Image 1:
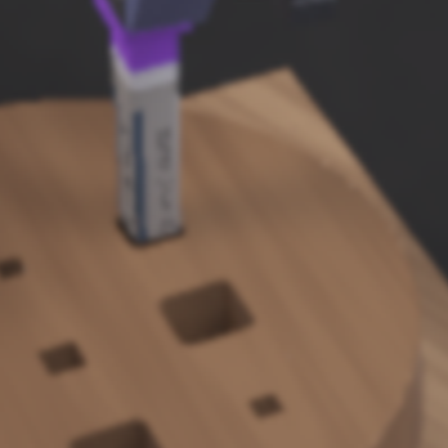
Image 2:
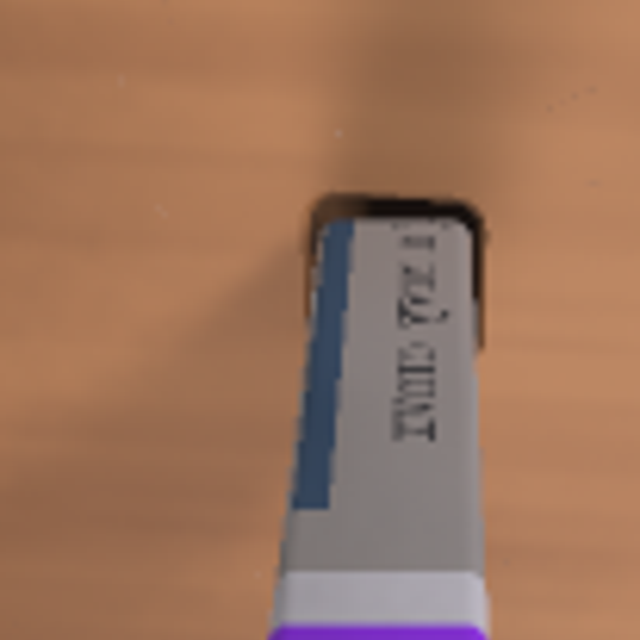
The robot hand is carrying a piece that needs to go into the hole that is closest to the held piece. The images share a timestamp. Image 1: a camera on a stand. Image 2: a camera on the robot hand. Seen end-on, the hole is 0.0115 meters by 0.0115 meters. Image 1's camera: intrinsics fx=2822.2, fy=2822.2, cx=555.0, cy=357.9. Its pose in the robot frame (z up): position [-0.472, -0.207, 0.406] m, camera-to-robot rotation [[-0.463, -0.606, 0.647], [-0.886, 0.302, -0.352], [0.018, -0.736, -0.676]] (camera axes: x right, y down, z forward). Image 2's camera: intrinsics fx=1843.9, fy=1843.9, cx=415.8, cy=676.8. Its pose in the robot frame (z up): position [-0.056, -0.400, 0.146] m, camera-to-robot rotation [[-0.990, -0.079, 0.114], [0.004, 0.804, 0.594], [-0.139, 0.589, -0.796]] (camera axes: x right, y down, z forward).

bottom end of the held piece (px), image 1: (150, 219)
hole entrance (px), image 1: (149, 225)
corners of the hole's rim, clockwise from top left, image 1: (113, 217), (165, 201), (186, 233), (134, 249)
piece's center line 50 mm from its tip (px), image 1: (144, 41)
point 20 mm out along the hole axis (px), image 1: (142, 149)
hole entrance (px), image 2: (394, 282)
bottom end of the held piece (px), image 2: (395, 292)
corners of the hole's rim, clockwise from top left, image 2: (308, 197), (478, 205), (476, 363), (314, 353)
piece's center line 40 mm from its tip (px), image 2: (382, 625)
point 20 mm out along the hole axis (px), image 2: (344, 421)
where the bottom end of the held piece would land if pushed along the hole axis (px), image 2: (399, 281)
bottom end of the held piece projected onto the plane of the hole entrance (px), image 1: (150, 226)

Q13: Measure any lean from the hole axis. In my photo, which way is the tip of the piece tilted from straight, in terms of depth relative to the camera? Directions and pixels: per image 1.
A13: Away from the camera

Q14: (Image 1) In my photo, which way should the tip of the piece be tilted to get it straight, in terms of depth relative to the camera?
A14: Toward the camera

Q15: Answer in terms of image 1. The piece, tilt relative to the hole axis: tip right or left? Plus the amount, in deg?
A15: left, 3 degrees

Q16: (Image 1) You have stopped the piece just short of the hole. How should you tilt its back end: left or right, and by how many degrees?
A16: Left, 3°

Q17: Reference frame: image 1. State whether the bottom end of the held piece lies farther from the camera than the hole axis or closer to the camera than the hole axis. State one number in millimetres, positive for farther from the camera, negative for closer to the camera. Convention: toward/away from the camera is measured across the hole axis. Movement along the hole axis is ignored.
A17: -0.3

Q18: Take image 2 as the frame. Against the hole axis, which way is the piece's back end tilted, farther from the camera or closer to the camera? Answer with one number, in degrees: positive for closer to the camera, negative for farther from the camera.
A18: 3

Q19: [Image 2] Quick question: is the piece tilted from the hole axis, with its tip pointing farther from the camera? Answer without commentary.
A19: yes
